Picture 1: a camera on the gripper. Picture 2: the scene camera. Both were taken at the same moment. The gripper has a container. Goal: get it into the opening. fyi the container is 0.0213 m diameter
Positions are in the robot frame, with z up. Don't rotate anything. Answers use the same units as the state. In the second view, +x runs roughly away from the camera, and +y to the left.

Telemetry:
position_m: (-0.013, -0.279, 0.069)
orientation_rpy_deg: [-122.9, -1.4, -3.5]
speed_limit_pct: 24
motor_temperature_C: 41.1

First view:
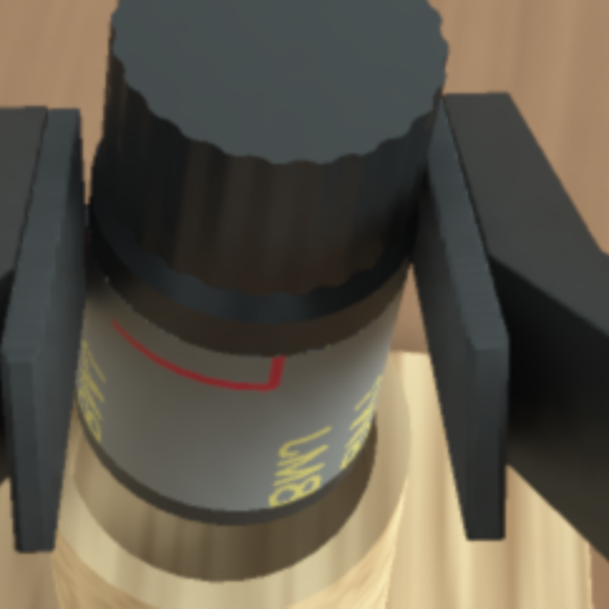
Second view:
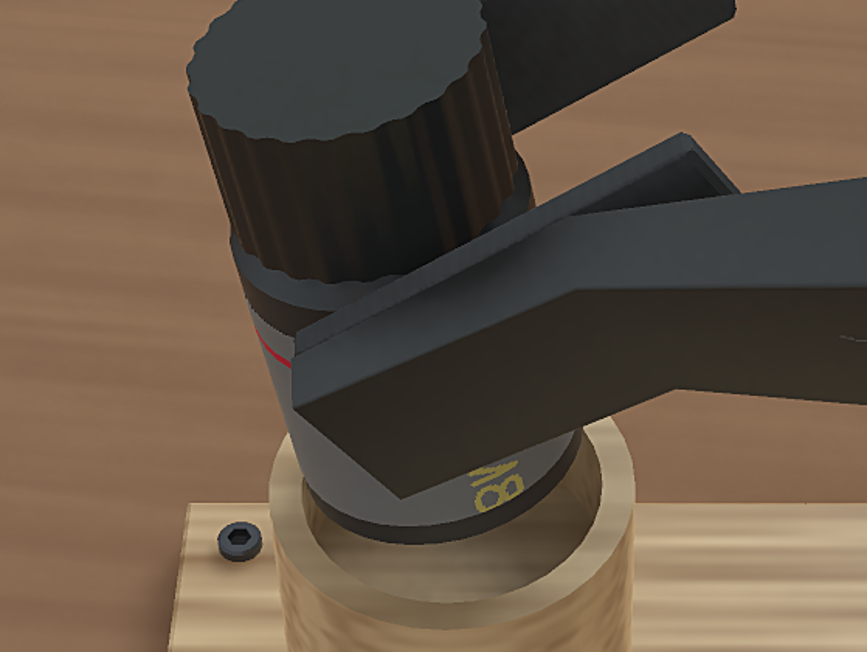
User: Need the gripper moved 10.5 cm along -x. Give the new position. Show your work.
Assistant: Now at (-0.013, -0.279, 0.069)
Move by (-0.105, 0.000, 0.000)
x: -0.013 - 0.105 = -0.118
y: -0.279 + 0.000 = -0.279
z: 0.069 + 0.000 = 0.069
Final answer: (-0.118, -0.279, 0.069)
